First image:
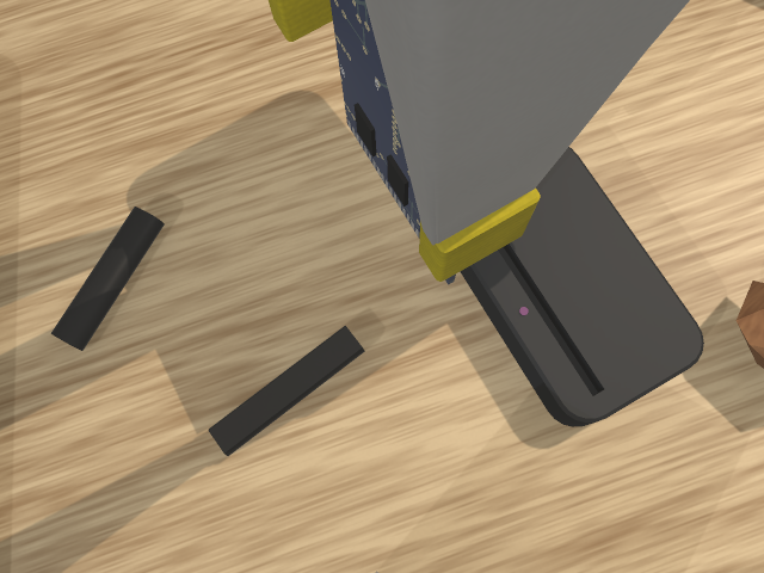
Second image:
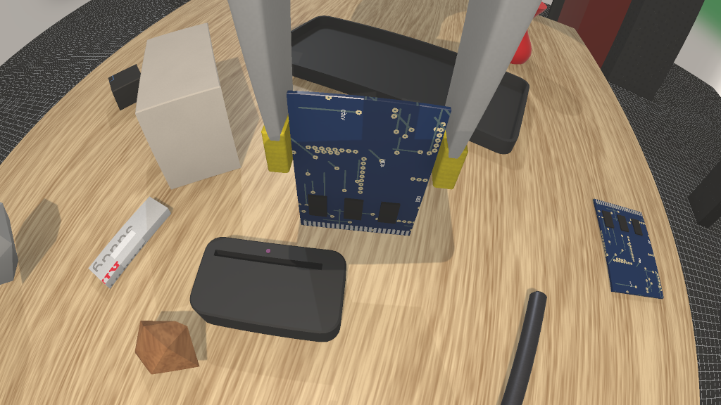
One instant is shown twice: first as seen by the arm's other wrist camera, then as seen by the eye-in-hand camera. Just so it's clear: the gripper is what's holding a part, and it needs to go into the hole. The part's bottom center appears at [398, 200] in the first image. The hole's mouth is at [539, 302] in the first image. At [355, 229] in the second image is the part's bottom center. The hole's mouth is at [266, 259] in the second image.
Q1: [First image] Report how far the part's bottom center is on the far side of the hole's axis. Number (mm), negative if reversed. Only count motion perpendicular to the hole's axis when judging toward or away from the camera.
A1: 13.5
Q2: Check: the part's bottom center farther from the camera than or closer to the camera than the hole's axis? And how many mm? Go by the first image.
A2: 13.5 mm farther
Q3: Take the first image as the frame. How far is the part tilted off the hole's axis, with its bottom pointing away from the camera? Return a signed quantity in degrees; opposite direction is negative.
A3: -1
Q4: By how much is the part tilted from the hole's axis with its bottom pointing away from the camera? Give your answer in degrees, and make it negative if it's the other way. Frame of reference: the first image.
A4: -1
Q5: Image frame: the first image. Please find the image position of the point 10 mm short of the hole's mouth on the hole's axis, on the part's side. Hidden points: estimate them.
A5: [547, 291]
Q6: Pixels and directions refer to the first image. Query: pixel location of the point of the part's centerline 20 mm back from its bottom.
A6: [398, 164]
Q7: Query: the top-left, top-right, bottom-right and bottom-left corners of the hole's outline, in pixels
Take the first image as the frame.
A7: [478, 220], [489, 214], [604, 389], [593, 396]
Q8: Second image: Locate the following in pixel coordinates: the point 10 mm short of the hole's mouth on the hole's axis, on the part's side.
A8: [262, 248]
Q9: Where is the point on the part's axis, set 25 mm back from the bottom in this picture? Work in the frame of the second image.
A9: [359, 193]
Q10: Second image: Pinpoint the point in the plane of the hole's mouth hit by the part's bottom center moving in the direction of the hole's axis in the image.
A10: [354, 236]
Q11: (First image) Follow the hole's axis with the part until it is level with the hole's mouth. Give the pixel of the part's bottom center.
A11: [399, 209]
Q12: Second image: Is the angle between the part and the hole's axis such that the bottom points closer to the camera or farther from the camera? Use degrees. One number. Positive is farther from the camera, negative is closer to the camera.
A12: 1
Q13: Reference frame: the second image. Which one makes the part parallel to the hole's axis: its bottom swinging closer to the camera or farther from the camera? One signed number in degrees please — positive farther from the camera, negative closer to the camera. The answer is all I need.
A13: -1
